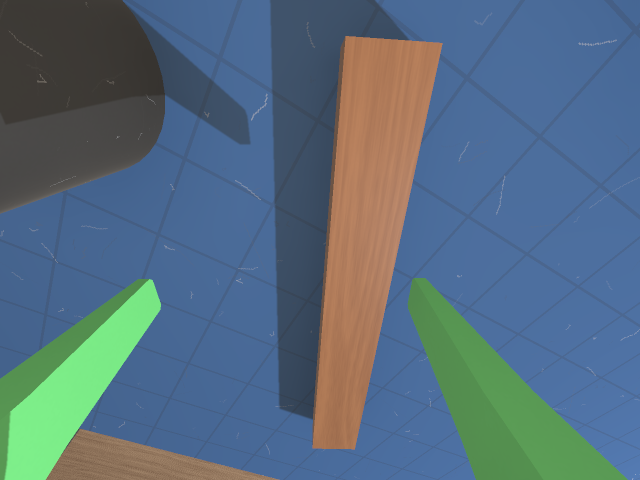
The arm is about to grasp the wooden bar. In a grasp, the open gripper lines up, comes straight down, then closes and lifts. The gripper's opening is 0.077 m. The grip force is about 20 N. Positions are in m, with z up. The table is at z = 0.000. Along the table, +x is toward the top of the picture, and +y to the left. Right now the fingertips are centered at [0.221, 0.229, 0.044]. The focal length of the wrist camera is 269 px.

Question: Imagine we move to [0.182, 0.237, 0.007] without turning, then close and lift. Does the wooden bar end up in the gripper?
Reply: No.

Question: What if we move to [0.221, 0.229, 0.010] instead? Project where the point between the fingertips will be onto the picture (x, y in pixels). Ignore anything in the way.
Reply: [292, 240]

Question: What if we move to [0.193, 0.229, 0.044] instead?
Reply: [288, 355]

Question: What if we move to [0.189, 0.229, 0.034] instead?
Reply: [291, 340]

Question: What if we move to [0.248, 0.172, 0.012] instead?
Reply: [443, 177]

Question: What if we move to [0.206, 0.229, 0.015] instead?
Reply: [293, 276]

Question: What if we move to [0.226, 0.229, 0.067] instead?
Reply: [272, 337]
